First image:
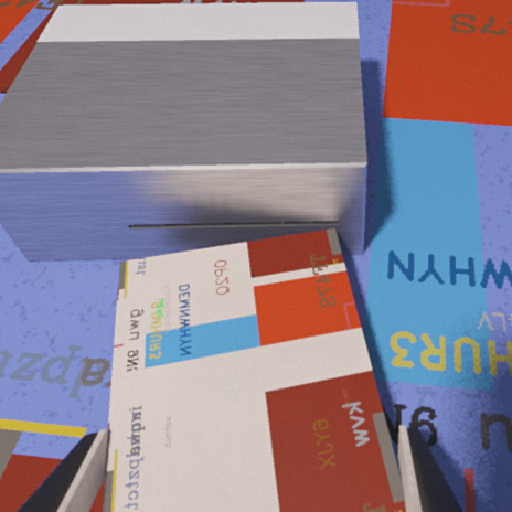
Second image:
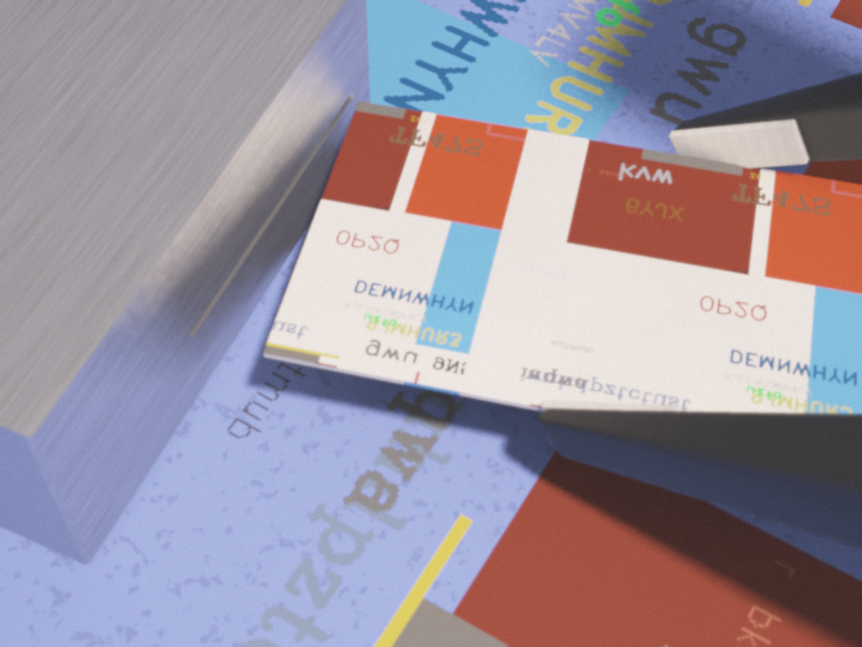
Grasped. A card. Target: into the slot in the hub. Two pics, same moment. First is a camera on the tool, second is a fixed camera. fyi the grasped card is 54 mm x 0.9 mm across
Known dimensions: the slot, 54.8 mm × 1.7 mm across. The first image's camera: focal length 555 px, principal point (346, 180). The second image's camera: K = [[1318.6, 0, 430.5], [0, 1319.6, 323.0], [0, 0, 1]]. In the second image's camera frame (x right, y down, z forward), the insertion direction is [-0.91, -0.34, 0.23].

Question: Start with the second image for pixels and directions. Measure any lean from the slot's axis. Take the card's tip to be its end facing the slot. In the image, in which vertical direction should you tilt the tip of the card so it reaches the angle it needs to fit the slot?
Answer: Up
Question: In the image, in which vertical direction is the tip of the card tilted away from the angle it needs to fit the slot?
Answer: Down
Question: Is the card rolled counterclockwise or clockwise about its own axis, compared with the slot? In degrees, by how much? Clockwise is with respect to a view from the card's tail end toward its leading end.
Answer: clockwise, 2°
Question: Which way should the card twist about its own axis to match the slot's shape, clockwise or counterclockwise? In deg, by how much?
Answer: counterclockwise, 2°
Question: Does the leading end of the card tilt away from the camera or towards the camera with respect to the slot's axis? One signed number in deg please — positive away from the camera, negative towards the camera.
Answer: -6
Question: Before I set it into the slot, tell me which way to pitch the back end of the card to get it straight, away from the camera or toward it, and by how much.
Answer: Toward the camera by 6°
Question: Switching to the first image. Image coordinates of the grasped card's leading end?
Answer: (231, 245)
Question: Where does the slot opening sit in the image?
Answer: (233, 225)
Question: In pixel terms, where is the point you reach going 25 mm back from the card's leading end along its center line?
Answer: (239, 333)
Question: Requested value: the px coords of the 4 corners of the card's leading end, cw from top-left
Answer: (125, 260), (329, 228), (329, 230), (126, 262)
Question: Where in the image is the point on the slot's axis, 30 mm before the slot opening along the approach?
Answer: (219, 330)
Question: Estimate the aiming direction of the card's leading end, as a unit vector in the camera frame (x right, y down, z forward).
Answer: [-0.22, -0.71, 0.67]
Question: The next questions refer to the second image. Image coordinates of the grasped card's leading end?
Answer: (314, 219)
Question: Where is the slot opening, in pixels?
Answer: (277, 207)
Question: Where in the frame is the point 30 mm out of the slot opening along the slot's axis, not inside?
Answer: (449, 269)
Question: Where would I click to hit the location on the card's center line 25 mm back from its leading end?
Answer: (468, 247)
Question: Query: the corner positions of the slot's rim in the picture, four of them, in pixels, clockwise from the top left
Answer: (351, 93), (351, 100), (193, 336), (191, 329)
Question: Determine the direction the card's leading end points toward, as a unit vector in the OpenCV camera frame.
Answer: [-0.97, -0.18, 0.13]
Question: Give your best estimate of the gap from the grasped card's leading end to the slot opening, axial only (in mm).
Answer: 6.6 mm
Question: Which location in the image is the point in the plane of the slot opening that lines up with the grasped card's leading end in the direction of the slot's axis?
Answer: (277, 206)
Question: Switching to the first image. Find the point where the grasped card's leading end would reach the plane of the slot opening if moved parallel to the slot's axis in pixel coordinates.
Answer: (233, 224)
